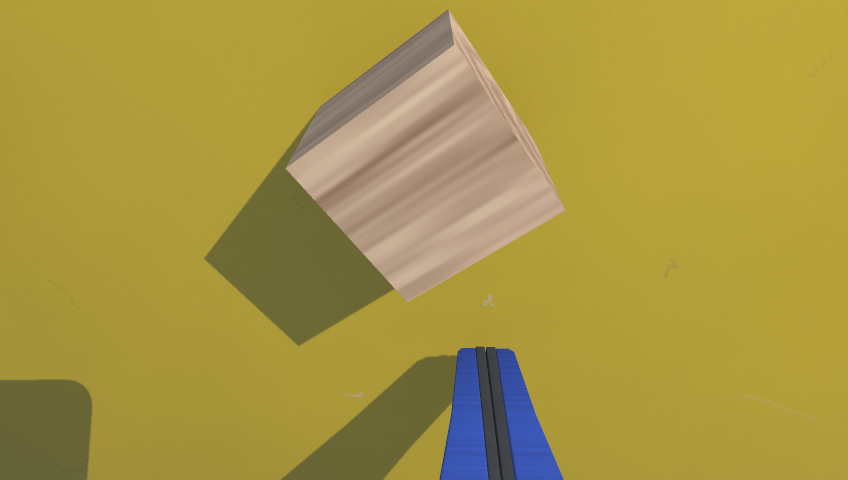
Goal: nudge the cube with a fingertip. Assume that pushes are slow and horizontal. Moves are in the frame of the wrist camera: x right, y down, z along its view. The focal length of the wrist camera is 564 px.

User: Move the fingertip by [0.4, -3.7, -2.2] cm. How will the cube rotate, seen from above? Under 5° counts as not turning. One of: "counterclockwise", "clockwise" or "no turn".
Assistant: counterclockwise

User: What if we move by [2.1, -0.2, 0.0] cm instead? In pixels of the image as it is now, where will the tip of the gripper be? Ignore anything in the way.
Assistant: [600, 349]
